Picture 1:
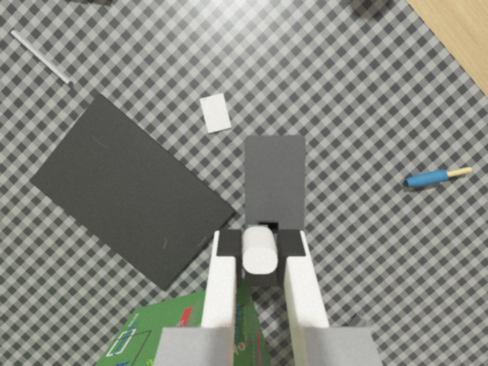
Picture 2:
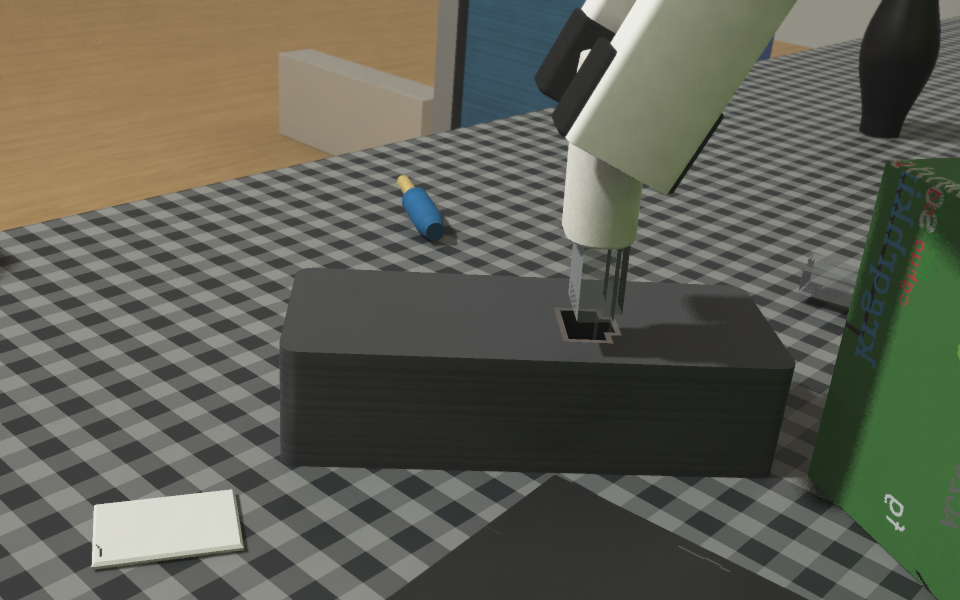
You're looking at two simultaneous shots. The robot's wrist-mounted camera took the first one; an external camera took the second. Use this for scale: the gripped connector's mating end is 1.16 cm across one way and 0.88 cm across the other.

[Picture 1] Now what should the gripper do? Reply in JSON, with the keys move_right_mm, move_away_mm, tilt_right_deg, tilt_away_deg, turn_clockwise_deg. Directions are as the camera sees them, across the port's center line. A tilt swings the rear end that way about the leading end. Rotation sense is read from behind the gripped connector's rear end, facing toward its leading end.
{"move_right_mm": 7.0, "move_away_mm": 1.9, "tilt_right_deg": 0, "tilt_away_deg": 2, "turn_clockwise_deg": 0}
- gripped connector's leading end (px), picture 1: [257, 230]
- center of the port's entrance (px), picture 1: [268, 227]
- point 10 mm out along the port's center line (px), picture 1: [270, 232]
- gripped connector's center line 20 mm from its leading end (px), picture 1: [258, 241]
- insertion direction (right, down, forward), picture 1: [0.01, -0.11, 0.99]
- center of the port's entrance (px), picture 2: [582, 325]
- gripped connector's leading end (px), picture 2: [590, 308]
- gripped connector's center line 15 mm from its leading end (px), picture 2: [598, 233]
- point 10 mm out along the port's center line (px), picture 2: [588, 277]
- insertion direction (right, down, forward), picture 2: [-0.07, 0.90, 0.43]
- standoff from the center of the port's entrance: 7 mm
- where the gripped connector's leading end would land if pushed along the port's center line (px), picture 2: [585, 342]
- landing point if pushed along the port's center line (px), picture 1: [257, 227]
